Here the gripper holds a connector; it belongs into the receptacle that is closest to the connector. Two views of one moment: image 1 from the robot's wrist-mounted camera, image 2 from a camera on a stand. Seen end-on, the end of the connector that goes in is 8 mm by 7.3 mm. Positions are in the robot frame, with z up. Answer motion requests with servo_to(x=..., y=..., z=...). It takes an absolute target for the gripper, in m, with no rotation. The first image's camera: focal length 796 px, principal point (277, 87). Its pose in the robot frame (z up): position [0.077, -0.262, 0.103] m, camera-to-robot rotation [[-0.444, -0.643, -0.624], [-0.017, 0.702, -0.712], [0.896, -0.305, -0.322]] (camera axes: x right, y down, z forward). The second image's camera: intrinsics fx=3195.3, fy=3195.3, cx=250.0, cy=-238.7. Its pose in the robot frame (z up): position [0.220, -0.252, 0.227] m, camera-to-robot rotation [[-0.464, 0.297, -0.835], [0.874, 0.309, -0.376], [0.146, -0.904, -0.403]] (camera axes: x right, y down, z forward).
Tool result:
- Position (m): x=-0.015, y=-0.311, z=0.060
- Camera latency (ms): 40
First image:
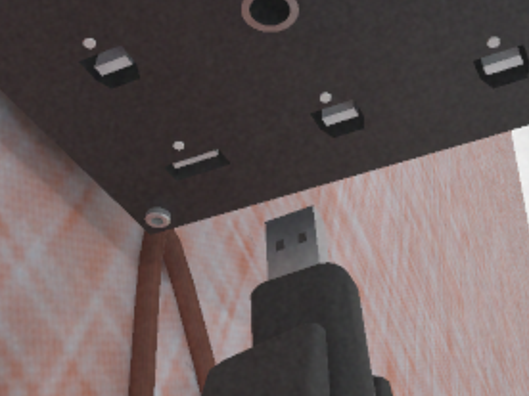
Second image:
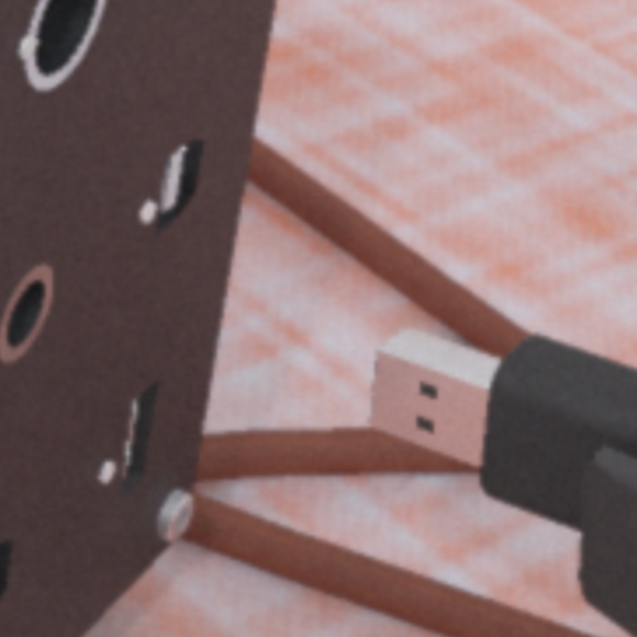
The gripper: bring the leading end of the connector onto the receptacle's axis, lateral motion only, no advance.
servo_to(x=-0.024, y=-0.311, z=0.064)

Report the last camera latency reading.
40 ms

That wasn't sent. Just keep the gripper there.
servo_to(x=-0.015, y=-0.311, z=0.060)
